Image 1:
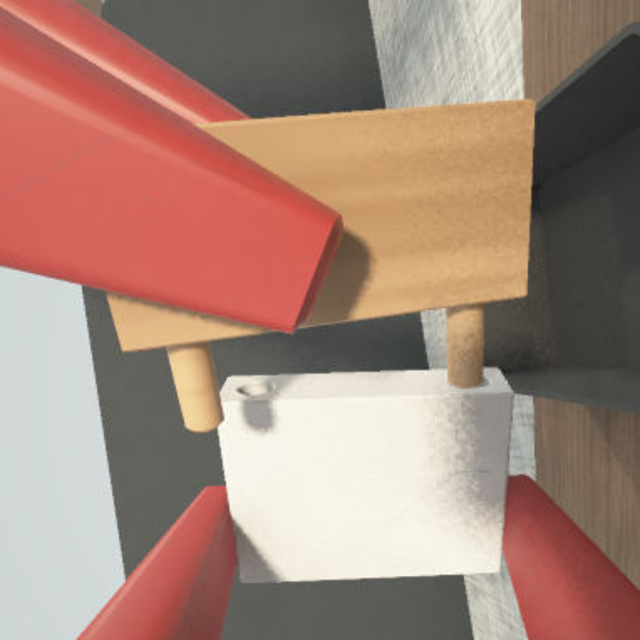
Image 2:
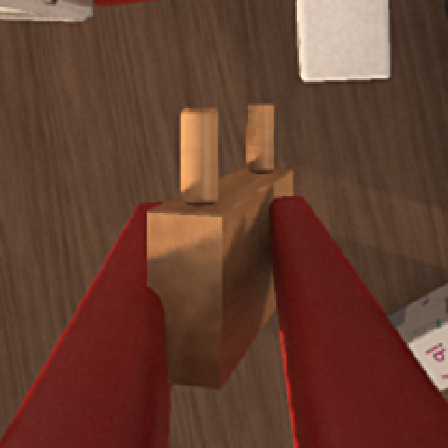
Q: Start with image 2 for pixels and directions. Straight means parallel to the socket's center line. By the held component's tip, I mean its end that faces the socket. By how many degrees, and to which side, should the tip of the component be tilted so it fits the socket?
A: 2° to the left
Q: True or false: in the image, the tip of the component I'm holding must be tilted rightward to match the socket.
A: False
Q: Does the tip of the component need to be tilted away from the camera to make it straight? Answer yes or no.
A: no
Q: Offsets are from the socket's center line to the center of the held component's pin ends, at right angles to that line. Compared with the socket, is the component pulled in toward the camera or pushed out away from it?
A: Pulled in
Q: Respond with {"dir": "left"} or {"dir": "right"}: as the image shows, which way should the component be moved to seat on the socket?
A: {"dir": "right"}
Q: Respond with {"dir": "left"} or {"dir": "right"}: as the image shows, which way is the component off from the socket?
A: {"dir": "left"}
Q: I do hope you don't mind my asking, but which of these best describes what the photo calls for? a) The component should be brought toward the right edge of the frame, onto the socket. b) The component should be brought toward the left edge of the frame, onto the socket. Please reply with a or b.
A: a
